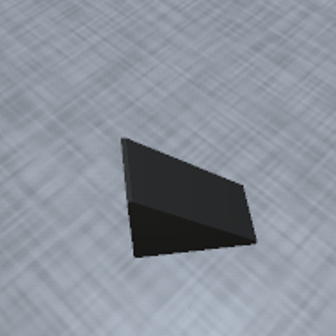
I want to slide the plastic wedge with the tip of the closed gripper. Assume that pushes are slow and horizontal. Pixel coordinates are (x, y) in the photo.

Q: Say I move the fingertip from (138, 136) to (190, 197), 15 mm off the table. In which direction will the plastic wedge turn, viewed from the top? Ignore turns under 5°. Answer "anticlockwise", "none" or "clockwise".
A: clockwise
